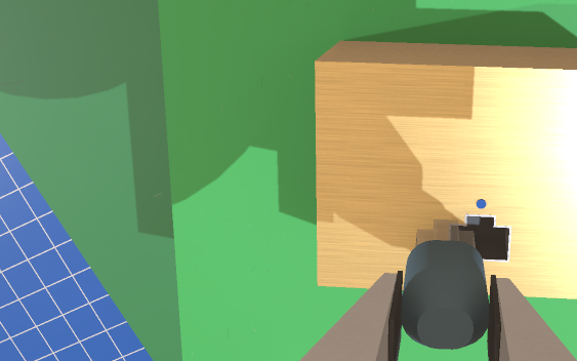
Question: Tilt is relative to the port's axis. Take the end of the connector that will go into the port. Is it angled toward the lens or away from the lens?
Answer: Away from the lens
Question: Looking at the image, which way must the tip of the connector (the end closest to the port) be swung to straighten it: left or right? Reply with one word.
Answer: right
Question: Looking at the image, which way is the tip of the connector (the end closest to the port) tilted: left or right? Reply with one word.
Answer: left
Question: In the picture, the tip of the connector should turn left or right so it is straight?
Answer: right
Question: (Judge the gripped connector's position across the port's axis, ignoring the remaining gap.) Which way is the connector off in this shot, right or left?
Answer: It's off to the left.
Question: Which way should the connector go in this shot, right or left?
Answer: It should go right.
